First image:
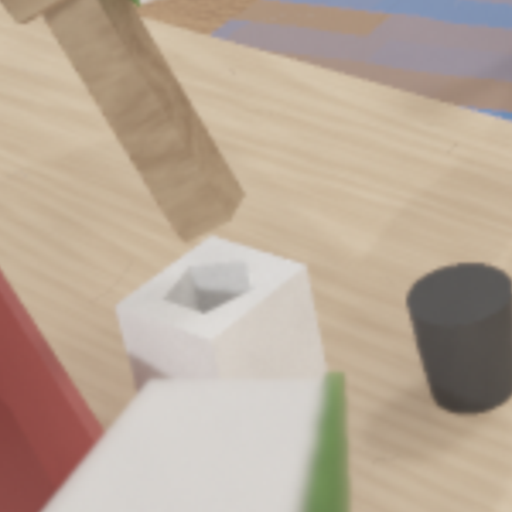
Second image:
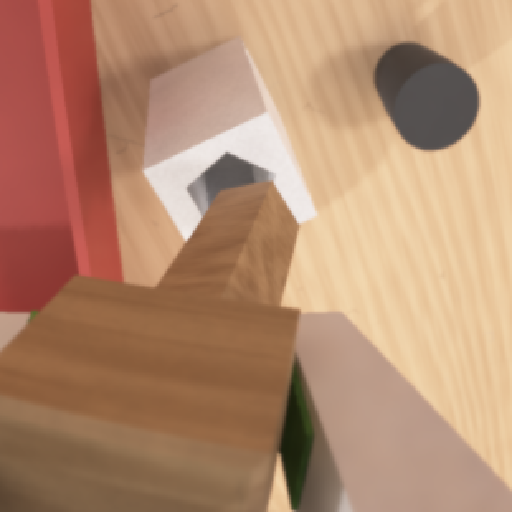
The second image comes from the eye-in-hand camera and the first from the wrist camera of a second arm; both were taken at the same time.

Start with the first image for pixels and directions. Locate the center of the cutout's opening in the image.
[211, 285]
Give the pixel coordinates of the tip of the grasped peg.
[209, 217]
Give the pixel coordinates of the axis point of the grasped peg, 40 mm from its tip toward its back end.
[103, 44]
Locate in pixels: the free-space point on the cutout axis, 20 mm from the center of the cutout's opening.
[191, 196]
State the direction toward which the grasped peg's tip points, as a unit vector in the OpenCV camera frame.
[0.43, 0.85, 0.30]
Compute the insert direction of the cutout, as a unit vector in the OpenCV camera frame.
[0.12, 0.91, 0.39]
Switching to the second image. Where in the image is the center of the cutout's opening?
[232, 194]
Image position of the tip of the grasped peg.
[254, 220]
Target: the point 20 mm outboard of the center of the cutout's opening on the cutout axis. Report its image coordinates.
[242, 251]
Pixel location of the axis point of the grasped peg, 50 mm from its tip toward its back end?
[187, 368]
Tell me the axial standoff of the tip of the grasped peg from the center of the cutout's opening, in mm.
13.1 mm
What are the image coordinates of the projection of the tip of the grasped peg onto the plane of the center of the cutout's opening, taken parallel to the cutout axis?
[247, 184]
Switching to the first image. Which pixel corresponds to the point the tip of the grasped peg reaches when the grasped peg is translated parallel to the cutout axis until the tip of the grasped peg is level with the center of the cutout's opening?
[221, 275]
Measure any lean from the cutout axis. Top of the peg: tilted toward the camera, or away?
Away
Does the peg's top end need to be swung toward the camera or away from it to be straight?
The top end needs to be swung toward the camera.
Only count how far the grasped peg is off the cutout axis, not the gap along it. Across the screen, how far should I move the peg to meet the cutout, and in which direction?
2.3 mm to the left
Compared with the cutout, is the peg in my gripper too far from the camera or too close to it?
It's too far from the camera.
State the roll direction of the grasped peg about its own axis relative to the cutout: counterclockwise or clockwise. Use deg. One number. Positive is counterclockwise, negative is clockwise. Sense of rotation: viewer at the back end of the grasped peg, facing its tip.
-28.3
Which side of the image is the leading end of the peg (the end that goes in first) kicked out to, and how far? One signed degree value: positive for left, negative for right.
-17.2°
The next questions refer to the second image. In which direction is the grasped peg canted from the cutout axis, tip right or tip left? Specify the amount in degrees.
Right, 12.4°
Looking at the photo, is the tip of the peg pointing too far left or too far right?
It's pointing too far right.
